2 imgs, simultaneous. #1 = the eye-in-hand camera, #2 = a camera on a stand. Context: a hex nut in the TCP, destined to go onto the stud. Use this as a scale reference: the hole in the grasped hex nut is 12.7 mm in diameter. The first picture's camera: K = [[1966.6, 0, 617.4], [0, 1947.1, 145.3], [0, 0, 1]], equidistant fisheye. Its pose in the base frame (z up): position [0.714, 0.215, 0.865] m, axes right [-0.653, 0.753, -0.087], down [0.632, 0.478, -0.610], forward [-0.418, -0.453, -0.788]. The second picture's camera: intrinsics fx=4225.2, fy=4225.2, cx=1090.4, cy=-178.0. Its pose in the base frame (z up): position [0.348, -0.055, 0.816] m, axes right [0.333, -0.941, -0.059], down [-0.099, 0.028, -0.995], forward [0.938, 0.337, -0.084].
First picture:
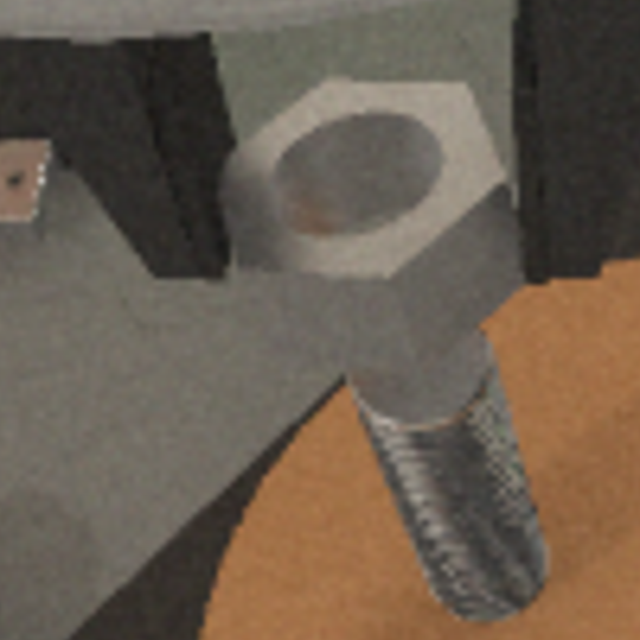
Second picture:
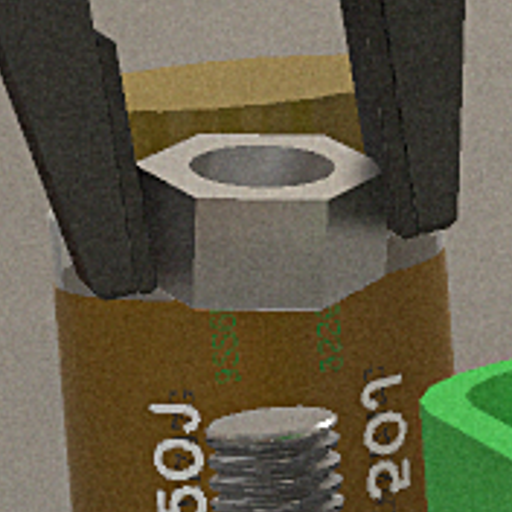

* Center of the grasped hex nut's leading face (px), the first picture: (390, 272)
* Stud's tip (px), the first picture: (419, 364)
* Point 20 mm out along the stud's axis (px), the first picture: (371, 216)
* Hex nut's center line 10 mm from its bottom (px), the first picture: (355, 174)
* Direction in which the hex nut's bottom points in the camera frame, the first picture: [0.16, 0.73, 0.67]
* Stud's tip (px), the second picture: (271, 420)
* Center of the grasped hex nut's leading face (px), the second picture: (258, 276)
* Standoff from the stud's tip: 1.30 cm
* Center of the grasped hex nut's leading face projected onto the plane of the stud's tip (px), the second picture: (269, 420)
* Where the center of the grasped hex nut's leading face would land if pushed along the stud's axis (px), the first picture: (420, 364)
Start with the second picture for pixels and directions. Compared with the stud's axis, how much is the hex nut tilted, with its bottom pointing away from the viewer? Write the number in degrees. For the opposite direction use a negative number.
9
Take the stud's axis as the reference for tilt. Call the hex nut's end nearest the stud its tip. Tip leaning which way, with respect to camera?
Away from the camera.
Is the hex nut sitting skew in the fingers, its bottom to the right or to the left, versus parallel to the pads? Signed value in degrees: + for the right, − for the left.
-9
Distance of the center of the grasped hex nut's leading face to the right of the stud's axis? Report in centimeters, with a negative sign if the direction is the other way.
-0.01
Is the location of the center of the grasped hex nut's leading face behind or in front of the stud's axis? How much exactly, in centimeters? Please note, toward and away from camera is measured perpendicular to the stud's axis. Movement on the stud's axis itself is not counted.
Behind, 0.01 cm
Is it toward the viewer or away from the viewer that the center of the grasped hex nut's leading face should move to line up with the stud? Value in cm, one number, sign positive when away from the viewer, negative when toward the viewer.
-0.01
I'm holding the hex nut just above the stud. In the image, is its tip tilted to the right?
No
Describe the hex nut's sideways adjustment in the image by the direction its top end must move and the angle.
Left, 6°
